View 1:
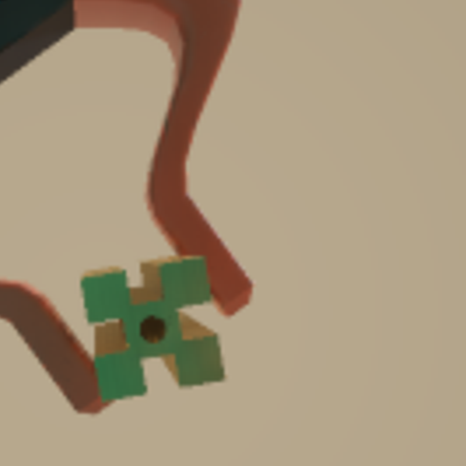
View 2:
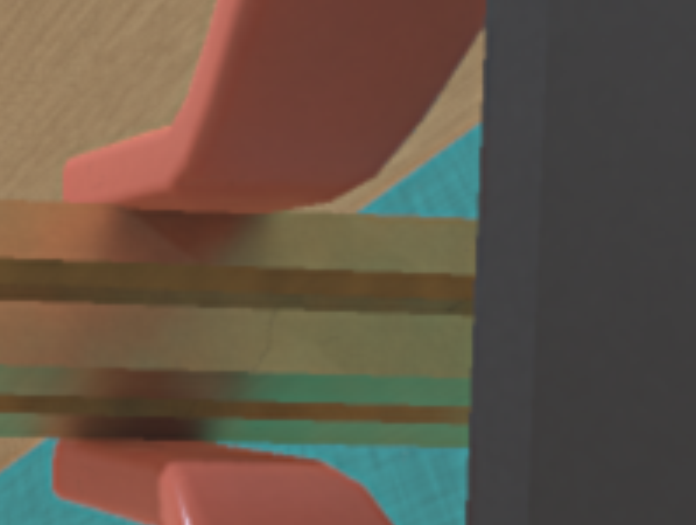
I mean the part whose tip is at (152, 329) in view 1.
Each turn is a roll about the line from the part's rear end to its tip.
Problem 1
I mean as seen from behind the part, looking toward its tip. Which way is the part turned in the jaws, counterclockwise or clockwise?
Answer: Counterclockwise
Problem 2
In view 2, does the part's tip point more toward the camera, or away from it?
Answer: Away
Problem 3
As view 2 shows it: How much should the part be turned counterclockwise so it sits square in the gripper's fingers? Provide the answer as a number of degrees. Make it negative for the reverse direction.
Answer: -26.1
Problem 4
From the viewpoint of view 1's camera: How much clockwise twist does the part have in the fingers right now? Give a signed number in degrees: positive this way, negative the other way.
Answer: 26.1
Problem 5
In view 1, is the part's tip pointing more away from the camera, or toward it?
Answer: Toward
